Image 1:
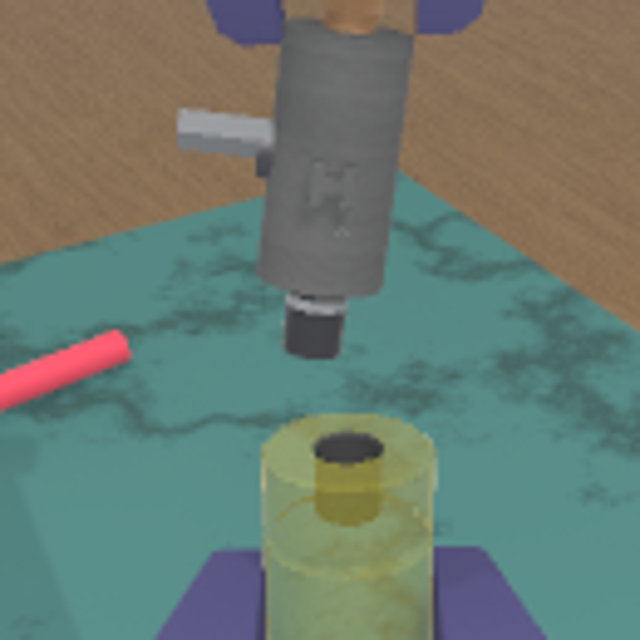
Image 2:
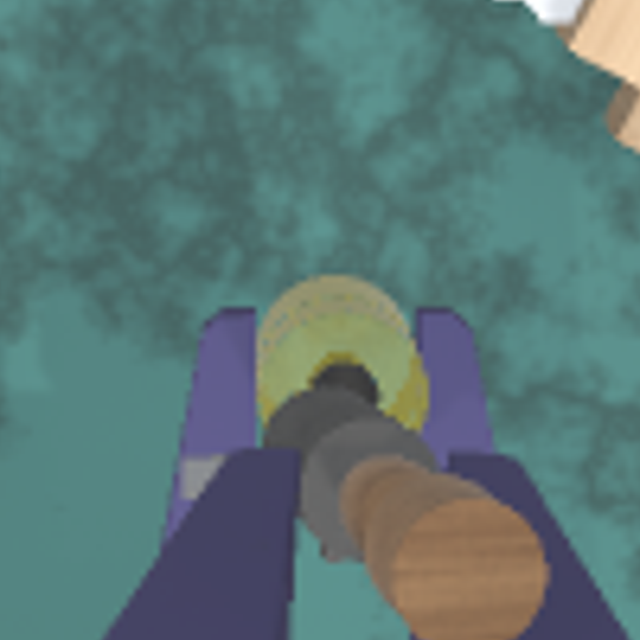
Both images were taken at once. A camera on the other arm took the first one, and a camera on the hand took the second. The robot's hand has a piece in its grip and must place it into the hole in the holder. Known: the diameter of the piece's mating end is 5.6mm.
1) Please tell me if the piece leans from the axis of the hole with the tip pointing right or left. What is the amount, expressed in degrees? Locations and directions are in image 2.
Left, 7°
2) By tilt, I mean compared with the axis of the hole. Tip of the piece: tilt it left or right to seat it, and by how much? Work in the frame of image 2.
Right by 7°
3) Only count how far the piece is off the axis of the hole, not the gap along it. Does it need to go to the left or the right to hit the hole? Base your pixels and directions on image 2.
right
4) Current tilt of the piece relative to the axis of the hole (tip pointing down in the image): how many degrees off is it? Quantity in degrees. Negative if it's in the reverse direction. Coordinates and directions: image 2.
5
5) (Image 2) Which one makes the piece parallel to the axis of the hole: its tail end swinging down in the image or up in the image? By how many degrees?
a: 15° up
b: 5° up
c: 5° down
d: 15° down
c
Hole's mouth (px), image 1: (348, 447)
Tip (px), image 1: (311, 350)
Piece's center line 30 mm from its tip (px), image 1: (349, 24)
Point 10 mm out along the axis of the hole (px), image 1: (347, 352)
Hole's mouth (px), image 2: (343, 397)
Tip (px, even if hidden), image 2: (312, 439)
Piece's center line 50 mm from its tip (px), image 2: (424, 537)
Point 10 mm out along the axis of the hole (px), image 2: (348, 420)
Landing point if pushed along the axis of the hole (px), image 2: (309, 413)
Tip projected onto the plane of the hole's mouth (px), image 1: (313, 455)
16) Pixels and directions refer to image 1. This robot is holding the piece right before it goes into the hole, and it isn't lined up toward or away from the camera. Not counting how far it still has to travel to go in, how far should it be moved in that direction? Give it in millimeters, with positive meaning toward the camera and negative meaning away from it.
-1.5 mm
